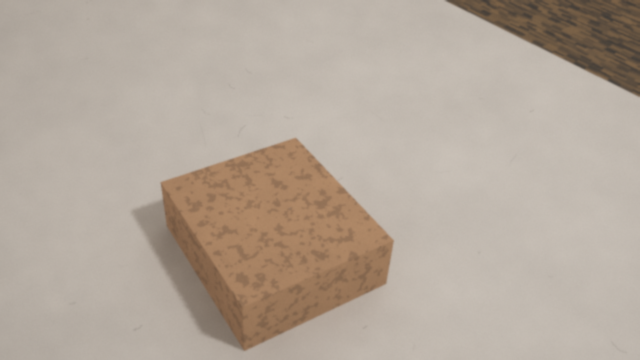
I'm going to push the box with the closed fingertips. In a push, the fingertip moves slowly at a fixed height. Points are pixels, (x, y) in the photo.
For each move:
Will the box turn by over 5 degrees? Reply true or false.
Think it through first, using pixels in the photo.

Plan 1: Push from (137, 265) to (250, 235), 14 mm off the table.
Center of mass: (272, 232)
The line of the push goes through the center of mass.
That leaves almost no lever to turn it.
Answer: false
